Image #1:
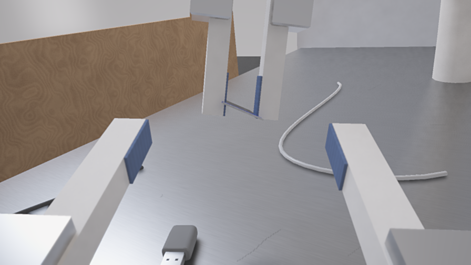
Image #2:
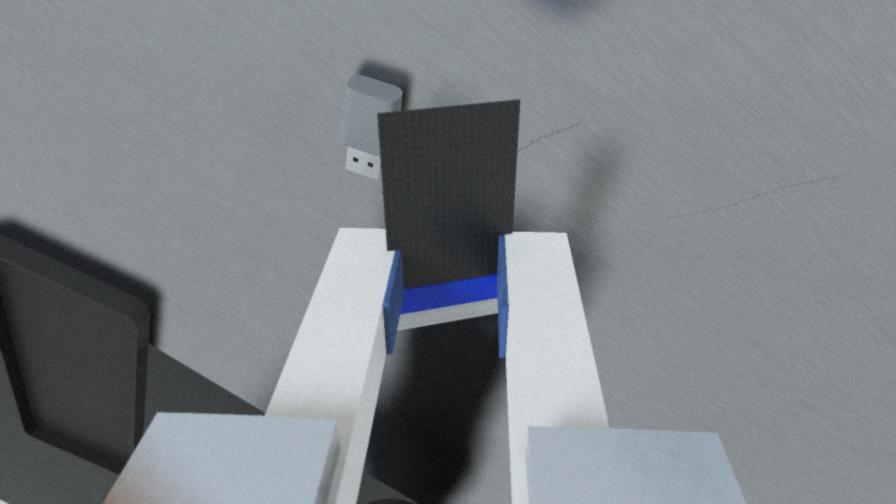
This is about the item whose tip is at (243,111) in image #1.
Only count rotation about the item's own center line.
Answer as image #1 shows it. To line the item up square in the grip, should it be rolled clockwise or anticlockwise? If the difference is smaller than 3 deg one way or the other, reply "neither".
Anticlockwise
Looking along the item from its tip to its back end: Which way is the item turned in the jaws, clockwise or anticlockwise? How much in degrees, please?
Clockwise, 18 deg
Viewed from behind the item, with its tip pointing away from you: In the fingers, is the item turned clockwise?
No
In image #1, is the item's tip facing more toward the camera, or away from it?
Toward
